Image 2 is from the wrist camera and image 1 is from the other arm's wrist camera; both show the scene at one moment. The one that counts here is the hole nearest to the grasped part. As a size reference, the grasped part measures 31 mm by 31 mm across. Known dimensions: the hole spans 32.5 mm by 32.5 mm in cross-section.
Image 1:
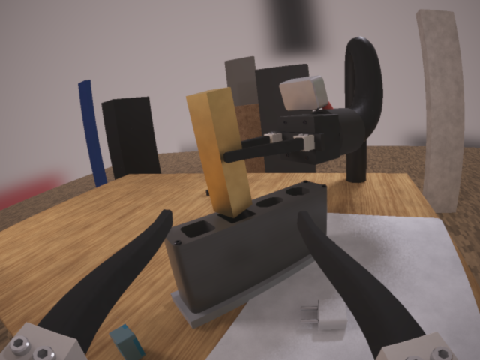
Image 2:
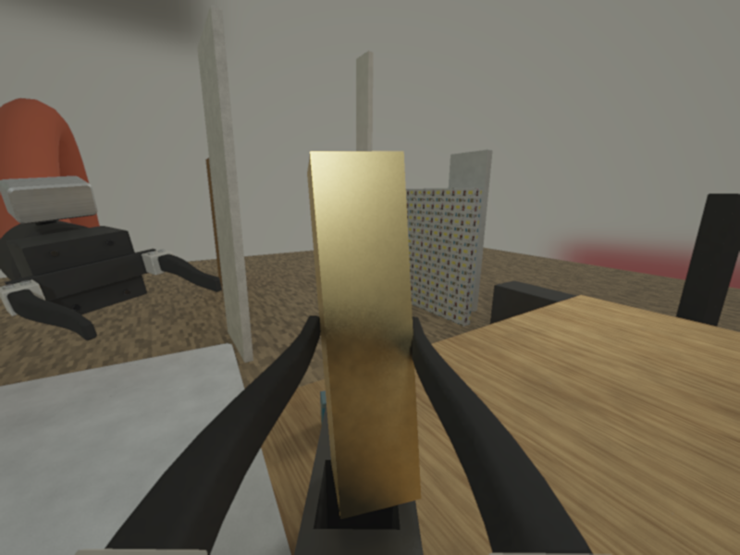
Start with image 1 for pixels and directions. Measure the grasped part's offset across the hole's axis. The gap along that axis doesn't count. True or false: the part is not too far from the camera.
False
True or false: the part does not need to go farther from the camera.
True
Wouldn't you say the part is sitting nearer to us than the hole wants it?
No
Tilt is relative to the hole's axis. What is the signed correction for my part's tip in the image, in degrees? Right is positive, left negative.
-4°
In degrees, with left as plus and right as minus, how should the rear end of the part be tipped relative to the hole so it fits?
-4°
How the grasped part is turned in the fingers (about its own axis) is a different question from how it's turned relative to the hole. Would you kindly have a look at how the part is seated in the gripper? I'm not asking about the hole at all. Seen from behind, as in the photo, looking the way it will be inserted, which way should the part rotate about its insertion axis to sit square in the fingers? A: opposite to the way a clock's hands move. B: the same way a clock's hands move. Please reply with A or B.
B
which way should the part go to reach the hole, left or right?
right
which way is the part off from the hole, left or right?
left
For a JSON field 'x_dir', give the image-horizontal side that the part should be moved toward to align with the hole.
right
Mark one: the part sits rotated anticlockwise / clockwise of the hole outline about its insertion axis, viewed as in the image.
anticlockwise
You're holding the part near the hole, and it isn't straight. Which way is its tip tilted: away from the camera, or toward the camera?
away
